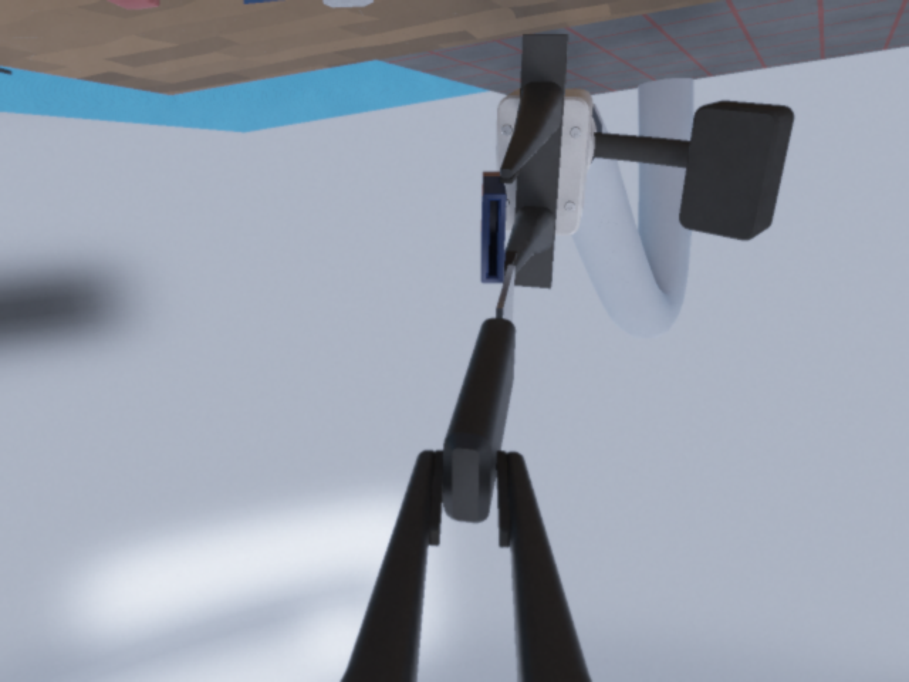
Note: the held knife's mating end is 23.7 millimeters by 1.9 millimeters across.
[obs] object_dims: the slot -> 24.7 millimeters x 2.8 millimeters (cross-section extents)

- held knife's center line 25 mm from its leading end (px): [504, 326]
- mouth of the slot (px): [493, 239]
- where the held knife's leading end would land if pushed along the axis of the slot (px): [510, 281]
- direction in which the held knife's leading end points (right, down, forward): [0.16, -0.43, 0.89]
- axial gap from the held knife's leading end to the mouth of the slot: 11 mm
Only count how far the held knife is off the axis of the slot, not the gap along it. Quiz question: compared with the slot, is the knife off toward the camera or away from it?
Away from it
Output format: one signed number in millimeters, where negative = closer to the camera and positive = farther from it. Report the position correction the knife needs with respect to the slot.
-14
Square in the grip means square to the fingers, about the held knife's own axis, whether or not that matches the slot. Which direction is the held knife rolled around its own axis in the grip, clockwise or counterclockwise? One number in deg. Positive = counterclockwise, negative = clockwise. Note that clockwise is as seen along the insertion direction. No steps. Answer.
0
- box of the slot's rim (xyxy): [488, 201, 499, 277]
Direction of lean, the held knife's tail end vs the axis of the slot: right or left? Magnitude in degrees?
8° left
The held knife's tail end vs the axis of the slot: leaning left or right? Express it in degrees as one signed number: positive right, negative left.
-8
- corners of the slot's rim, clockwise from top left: [490, 201], [499, 201], [496, 277], [488, 276]
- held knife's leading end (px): [512, 293]
